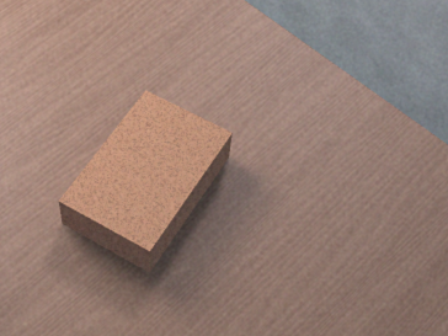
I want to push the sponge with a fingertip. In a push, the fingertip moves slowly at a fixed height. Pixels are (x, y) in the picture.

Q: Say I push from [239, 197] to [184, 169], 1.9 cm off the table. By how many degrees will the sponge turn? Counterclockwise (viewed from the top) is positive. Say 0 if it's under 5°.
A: 13
